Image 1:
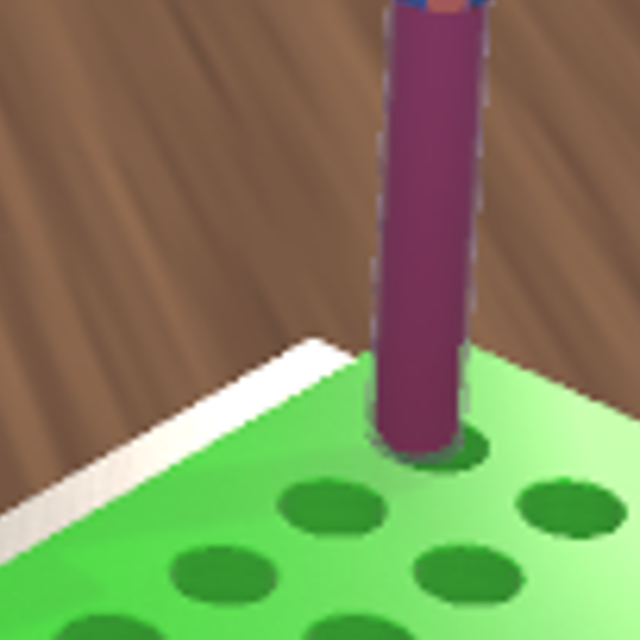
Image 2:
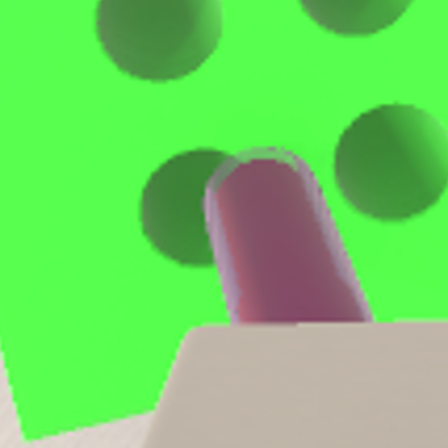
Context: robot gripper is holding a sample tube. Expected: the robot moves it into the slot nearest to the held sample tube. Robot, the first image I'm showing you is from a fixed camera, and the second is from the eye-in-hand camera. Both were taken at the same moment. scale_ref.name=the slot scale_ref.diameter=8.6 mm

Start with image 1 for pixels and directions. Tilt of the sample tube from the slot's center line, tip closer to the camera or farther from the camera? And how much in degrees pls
1° closer
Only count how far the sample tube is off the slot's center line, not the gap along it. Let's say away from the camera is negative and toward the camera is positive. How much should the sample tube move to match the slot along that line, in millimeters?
-4 mm
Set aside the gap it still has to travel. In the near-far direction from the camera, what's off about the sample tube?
It's too near the camera.
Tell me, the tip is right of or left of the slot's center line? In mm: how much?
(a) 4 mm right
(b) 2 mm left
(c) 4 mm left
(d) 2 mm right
b
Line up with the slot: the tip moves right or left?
Right
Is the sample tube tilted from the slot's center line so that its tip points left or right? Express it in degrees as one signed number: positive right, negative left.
1
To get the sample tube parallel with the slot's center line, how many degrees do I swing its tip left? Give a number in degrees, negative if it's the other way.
1
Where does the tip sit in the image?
(414, 443)
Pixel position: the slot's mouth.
(436, 443)
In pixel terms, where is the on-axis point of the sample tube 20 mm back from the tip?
(426, 227)
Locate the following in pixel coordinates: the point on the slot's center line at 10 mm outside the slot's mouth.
(445, 340)
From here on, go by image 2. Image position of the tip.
(260, 197)
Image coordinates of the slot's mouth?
(203, 208)
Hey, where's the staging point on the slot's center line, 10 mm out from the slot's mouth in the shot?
(216, 260)
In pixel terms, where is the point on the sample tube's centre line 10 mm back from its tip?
(279, 253)
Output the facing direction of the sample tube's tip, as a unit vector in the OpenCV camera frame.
[-0.15, -0.26, 0.96]
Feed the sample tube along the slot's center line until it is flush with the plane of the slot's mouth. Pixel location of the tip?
(257, 187)
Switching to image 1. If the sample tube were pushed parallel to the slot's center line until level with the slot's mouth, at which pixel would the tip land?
(412, 464)
